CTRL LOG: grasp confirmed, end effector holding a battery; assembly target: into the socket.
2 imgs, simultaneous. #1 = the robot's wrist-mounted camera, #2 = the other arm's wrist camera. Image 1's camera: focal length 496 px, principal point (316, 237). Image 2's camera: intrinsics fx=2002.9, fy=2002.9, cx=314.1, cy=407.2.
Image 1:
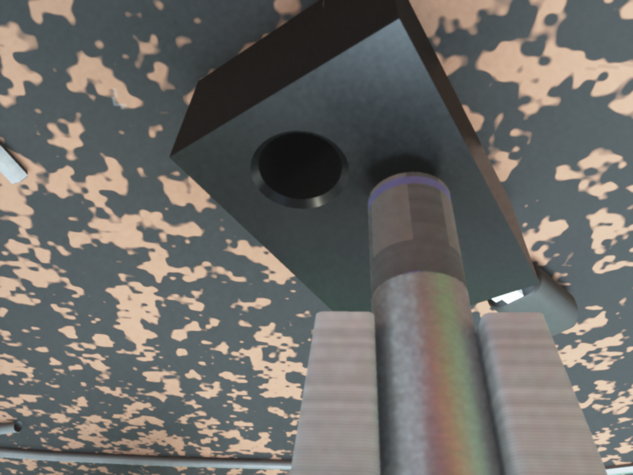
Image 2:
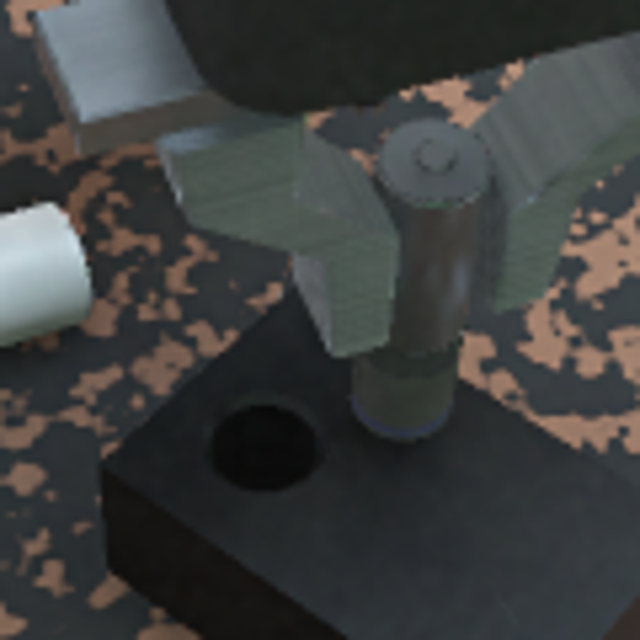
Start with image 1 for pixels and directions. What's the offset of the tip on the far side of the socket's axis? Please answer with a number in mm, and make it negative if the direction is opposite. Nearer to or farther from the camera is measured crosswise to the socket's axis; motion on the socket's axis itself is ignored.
3

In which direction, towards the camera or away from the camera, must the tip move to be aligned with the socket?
Towards

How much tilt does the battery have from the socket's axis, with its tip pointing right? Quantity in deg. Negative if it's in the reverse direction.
1

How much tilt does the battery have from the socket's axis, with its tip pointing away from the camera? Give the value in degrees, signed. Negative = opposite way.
-4

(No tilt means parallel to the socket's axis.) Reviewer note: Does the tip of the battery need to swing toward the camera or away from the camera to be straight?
The tip needs to swing 4° away from the camera.

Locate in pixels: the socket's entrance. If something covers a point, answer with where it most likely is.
(299, 172)

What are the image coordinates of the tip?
(408, 200)

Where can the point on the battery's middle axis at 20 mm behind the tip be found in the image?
(418, 295)

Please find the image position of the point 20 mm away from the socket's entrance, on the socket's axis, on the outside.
(293, 255)

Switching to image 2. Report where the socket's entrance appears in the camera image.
(264, 441)

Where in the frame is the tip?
(401, 399)

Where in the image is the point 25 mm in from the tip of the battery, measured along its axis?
(416, 289)

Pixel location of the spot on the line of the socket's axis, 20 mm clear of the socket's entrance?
(266, 350)

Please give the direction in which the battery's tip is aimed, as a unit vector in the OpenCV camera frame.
[-0.04, 0.57, 0.82]

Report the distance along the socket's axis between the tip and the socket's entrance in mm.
5 mm

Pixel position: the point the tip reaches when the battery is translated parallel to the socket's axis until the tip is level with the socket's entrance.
(398, 420)

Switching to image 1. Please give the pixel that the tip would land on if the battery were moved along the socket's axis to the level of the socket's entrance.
(405, 182)
